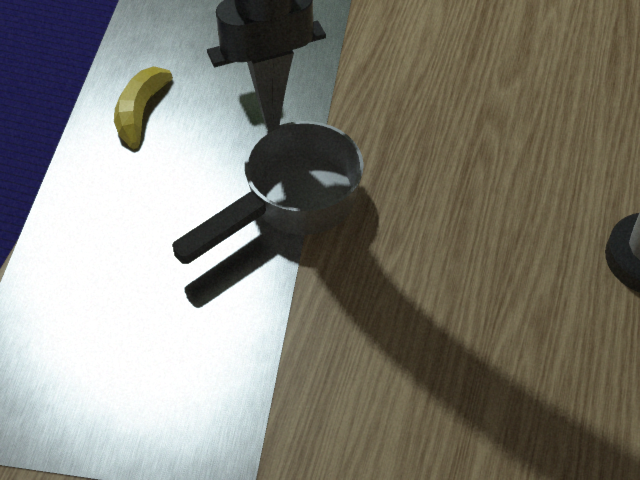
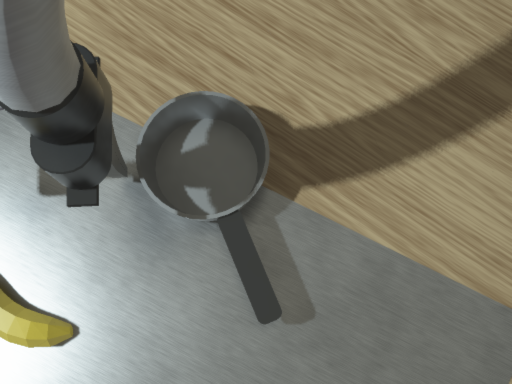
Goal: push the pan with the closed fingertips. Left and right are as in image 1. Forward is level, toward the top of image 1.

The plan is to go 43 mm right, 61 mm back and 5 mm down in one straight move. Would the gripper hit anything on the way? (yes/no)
yes
